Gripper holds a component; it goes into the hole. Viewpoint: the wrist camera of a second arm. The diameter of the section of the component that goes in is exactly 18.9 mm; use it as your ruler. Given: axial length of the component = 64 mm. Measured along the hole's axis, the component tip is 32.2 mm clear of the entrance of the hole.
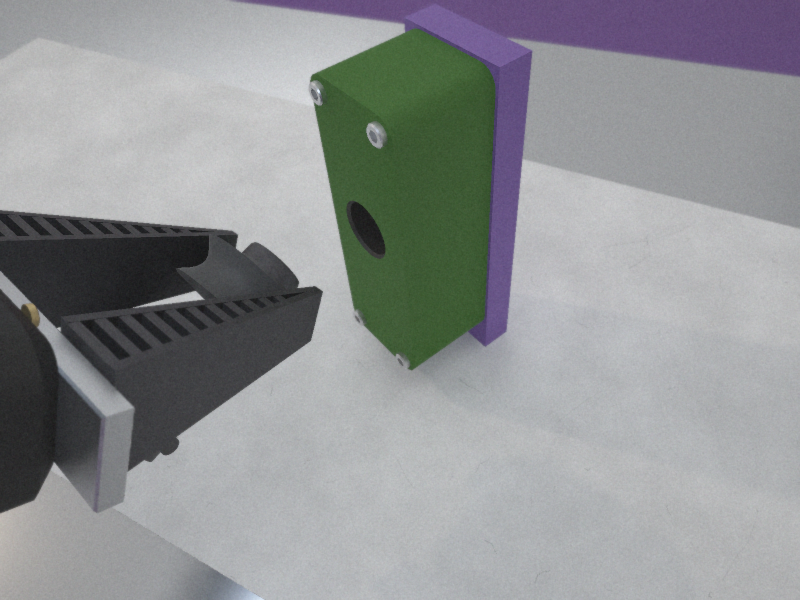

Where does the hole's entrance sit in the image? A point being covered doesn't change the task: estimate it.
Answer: (365, 230)

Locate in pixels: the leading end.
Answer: (276, 263)

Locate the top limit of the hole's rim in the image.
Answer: (350, 204)

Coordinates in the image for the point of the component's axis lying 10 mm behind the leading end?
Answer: (253, 287)

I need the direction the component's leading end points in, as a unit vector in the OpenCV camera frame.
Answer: [0.63, -0.73, 0.26]

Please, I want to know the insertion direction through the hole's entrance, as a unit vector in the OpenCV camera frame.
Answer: [0.78, -0.51, 0.36]

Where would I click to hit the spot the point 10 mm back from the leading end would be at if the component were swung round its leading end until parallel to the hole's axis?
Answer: (247, 279)

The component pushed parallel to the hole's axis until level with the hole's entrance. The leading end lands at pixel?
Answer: (362, 214)

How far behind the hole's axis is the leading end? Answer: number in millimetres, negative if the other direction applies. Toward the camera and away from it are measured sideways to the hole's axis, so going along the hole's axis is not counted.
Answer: -4.8

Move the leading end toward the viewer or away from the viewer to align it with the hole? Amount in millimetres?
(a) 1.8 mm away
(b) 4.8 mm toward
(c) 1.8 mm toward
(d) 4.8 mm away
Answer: d

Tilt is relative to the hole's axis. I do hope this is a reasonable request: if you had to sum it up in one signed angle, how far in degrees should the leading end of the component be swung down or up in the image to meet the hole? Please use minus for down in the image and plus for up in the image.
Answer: -16°
